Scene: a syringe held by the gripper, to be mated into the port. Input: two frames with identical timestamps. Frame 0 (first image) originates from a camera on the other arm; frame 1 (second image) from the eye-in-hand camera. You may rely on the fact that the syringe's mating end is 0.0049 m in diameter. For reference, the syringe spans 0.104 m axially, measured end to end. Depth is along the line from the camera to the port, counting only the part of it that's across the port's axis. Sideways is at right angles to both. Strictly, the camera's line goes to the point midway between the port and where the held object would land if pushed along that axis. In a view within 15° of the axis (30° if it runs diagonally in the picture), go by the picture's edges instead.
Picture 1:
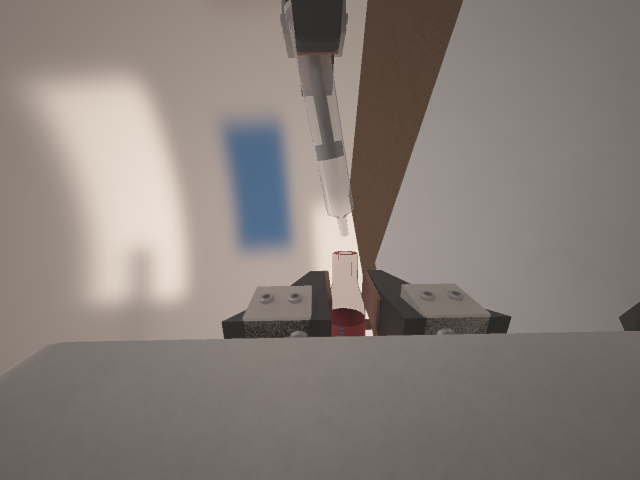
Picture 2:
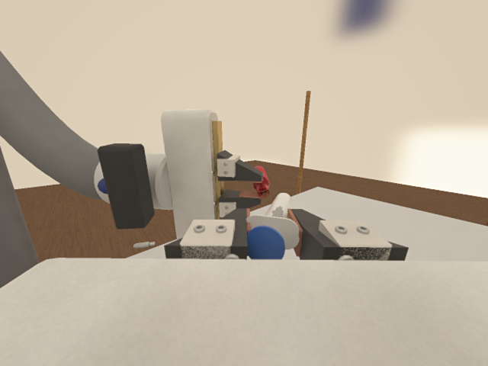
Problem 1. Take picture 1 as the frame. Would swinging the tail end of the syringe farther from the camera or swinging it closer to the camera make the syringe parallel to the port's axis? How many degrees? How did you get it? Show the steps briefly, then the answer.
If it were straight, the syringe would be seen about 84° from end-on
It's seen about 66° from end-on
Its tail end leans 84 - 66 = 18° closer to the camera, so its tip points farther from the camera
So: 18 degrees farther
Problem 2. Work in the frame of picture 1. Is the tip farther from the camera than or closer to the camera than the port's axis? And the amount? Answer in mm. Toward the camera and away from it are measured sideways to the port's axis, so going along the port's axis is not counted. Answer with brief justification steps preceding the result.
Picture 1: tip at (344, 235), port at (345, 252)
Picture 2: tip at (284, 197), port at (263, 192)
Let g be the gap along the axis, d the offset away from picture 1's camera, and s the offset to the right in picture 1
s ≈ -0.3 mm
In picture 1 it looks 9.1 mm out along the axis: 0.98 g + 0.18 d = 9.1
In picture 2 it looks 18.2 mm across the axis (right is positive): 0.92 d - 0.38 s = 18.2
Solving: g = 5.7 mm, d = 19.7 mm
So: 19.7 mm farther
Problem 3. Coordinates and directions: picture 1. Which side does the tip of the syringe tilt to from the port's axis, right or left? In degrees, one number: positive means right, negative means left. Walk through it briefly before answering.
Tip at (344, 235)
50 mm back along its center line: (325, 129)
If it were straight, that would be at (345, 132)
The difference has a component of 18.0 px left
At about 2.2 px/mm, that's 18.0 / 2.2 = 8.2 mm
Its tail end leans asin(8.2 / 50) = 9° that way, so its tip points right
So: 9
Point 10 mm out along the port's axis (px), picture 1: (345, 229)
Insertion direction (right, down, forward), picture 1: [0.01, 0.99, 0.13]
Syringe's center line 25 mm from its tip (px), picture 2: (282, 203)
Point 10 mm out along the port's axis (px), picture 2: (264, 197)
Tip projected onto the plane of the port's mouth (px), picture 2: (283, 195)
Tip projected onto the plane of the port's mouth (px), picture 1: (344, 245)
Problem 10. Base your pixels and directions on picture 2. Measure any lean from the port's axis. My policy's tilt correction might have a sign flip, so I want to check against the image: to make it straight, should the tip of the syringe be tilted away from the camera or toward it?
The tip should be tilted toward the camera.
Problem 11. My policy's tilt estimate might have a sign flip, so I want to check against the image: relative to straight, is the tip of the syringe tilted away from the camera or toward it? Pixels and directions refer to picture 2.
The tip is tilted away from the camera.
